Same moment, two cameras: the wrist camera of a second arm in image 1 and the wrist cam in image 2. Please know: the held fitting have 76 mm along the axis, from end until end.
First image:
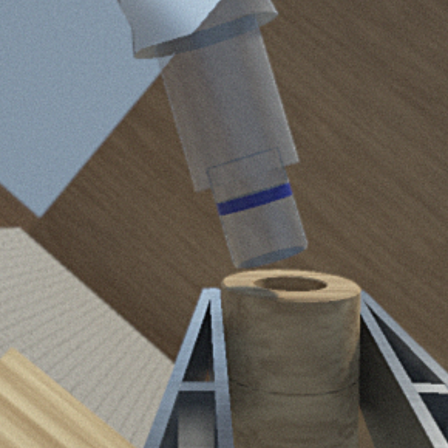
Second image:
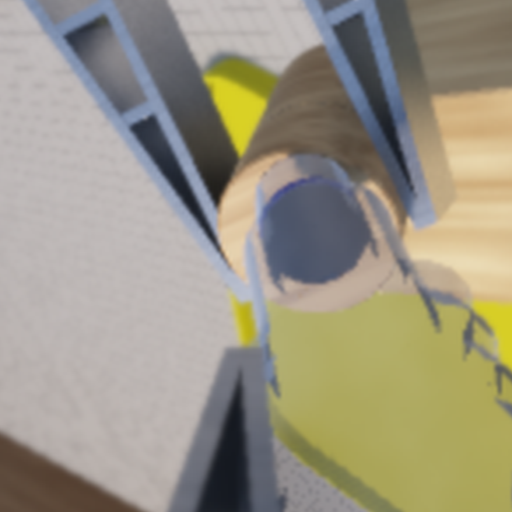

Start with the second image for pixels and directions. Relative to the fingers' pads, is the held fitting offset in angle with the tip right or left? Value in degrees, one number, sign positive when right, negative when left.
-3
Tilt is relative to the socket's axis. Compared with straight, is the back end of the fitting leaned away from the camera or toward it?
Toward the camera
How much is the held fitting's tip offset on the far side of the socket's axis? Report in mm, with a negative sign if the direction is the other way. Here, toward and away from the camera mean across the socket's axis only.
-7.2
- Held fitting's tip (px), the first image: (271, 257)
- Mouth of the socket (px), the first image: (289, 282)
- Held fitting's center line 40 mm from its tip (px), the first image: (198, 10)
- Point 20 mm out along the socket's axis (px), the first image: (291, 161)
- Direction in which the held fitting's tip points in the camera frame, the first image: [0.28, 0.96, -0.04]
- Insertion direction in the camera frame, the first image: [-0.01, 1.00, 0.01]
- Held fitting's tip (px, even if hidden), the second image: (303, 199)
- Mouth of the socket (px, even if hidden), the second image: (307, 234)
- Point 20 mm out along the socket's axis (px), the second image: (278, 322)
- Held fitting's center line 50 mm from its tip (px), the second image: (380, 430)
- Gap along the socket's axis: 5.3 mm
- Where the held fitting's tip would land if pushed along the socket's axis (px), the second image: (310, 179)
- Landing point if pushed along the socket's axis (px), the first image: (270, 291)
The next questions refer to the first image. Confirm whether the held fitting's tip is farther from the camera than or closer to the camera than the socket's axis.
Closer
